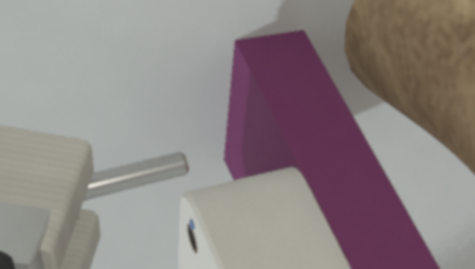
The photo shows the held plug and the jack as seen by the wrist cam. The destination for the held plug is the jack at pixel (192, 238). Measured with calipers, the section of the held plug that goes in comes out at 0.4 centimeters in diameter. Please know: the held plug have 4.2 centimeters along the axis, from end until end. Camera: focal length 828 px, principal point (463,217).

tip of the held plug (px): (186,162)
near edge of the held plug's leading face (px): (187,161)
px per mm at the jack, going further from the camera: 1.1
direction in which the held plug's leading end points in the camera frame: [0.88, -0.28, 0.38]

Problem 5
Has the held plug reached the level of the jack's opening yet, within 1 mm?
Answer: no
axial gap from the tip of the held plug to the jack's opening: 3.6 mm
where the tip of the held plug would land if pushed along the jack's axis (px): (208,157)

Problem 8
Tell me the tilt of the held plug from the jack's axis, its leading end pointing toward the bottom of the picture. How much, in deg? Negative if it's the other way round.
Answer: -2

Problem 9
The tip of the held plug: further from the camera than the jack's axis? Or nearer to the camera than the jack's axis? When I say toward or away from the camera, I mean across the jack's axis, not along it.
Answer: nearer
